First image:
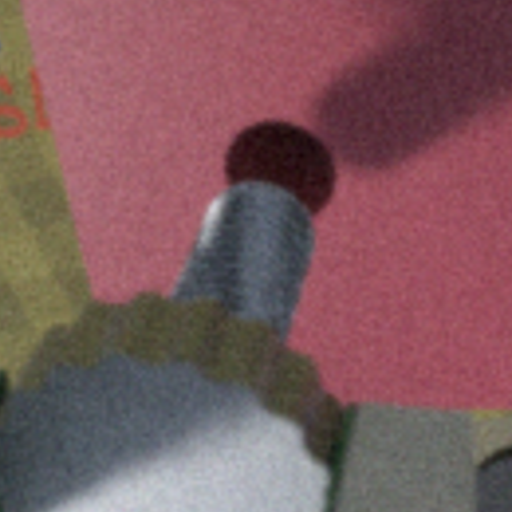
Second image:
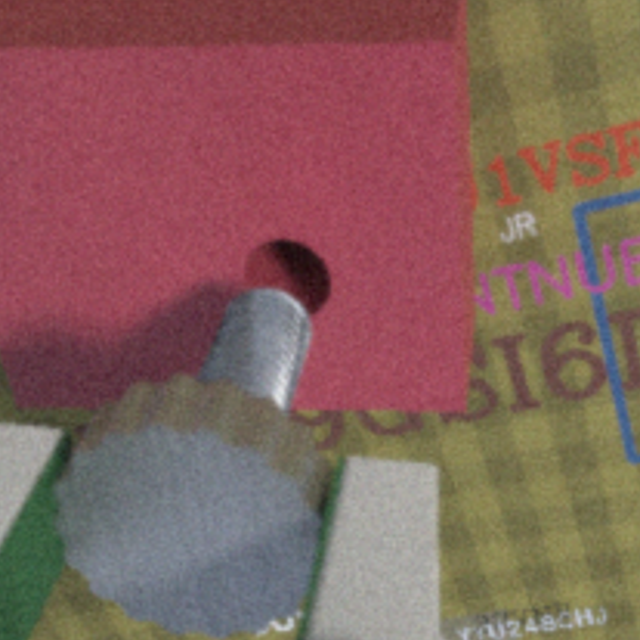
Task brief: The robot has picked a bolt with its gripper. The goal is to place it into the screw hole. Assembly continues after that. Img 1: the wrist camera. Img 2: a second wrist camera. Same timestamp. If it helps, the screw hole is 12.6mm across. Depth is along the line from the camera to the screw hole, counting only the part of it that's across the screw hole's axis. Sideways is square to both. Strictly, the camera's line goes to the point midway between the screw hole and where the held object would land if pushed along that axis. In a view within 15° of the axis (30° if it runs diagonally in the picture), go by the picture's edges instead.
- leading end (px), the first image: (261, 230)
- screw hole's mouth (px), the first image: (280, 173)
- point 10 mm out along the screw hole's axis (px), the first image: (264, 216)
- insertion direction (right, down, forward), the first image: [0.05, -0.64, 0.77]
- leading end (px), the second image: (268, 325)
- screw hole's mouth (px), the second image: (287, 280)
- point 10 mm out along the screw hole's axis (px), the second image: (274, 315)
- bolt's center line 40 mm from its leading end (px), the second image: (200, 512)
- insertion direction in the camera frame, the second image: [0.06, -0.65, 0.76]
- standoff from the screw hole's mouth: 12.8 mm
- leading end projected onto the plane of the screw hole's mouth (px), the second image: (285, 279)
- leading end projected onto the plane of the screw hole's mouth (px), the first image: (282, 174)
